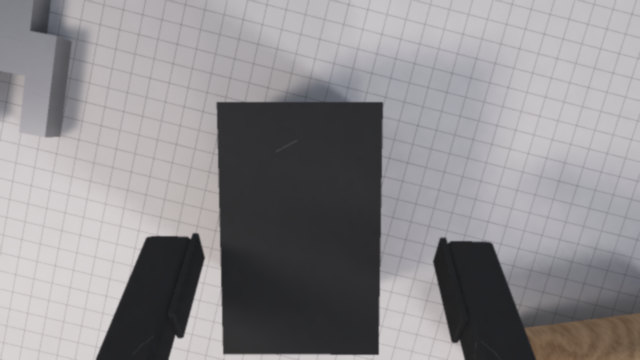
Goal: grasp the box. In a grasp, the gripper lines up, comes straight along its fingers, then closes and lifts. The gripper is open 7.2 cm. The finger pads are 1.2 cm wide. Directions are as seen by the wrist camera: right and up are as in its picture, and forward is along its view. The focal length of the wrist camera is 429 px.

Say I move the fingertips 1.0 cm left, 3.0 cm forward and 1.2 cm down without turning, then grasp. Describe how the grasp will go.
It's held firmly, and lifts cleanly.

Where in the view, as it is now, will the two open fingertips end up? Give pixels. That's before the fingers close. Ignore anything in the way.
(196, 265) and (386, 269)

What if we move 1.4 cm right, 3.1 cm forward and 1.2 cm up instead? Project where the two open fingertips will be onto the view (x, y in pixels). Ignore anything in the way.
(262, 201) and (451, 204)

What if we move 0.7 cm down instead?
(202, 267) and (436, 271)

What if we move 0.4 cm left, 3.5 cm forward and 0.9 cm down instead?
(216, 253) and (400, 256)

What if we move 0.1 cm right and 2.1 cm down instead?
(205, 311) and (439, 315)

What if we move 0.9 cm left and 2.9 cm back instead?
(130, 263) and (431, 268)

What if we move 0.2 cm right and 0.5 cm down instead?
(208, 262) and (442, 266)
